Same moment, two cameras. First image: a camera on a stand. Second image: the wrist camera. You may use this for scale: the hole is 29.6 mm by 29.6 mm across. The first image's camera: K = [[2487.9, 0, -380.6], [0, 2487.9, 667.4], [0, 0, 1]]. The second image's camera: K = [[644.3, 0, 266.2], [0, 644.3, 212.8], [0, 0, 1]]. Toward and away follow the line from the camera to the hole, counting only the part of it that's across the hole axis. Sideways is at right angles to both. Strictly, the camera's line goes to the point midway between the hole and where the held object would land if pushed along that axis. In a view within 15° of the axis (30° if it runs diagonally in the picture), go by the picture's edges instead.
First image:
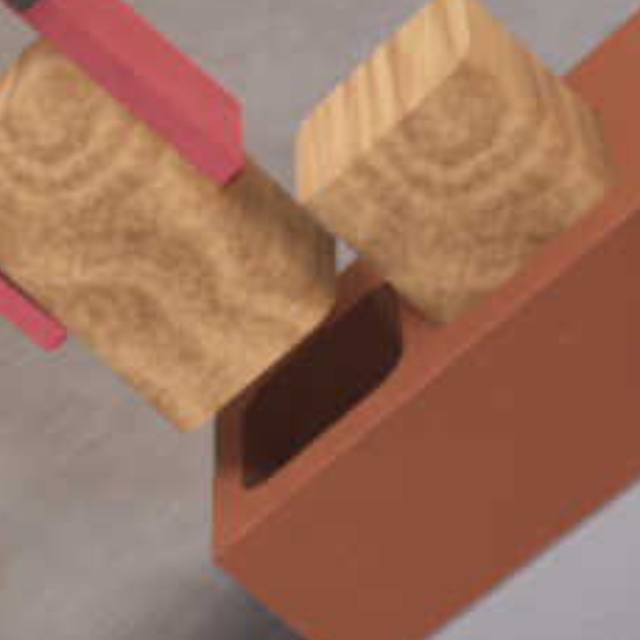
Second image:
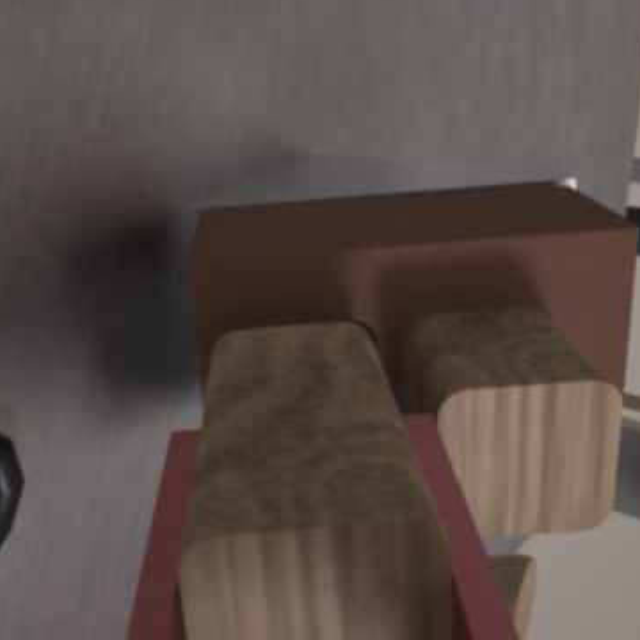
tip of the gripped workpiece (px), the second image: (296, 398)
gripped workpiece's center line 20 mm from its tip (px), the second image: (303, 466)
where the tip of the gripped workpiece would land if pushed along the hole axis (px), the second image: (293, 370)
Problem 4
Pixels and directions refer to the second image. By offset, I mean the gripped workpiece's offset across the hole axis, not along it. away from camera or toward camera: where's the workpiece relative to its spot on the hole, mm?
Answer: toward camera, 5 mm
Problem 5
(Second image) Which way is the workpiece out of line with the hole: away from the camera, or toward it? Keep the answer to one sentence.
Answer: It is out of line toward the camera.
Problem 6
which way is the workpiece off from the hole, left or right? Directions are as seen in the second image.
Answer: left
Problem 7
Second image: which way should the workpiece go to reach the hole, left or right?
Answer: right
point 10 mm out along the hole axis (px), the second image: (308, 420)
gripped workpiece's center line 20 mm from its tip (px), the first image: (157, 242)
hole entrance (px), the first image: (319, 384)
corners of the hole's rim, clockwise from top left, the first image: (242, 402), (395, 269), (406, 364), (241, 502)
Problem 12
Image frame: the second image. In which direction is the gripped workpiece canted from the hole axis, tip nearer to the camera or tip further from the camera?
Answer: further
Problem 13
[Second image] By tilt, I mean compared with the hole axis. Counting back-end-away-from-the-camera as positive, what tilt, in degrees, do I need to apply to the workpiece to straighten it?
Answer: 3 degrees
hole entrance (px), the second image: (305, 390)
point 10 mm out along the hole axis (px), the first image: (268, 340)
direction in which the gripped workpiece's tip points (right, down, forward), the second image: [-0.01, -0.24, 0.97]
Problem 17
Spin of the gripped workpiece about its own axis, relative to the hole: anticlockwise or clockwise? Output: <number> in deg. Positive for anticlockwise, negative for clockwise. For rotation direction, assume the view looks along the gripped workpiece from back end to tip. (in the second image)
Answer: 0
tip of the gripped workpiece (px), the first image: (258, 335)
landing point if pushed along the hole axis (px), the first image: (308, 378)
